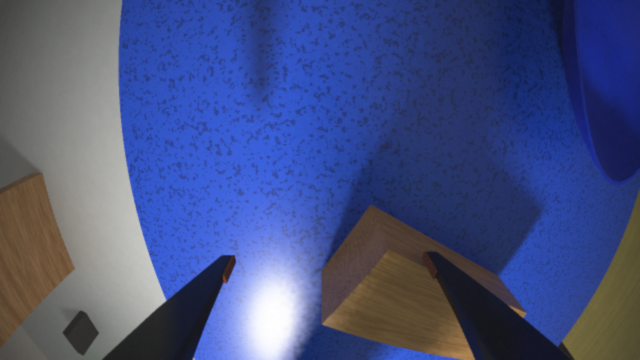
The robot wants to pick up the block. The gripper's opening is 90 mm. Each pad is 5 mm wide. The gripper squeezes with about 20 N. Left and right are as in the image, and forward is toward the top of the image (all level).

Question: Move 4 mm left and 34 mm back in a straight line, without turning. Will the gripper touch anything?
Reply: Yes
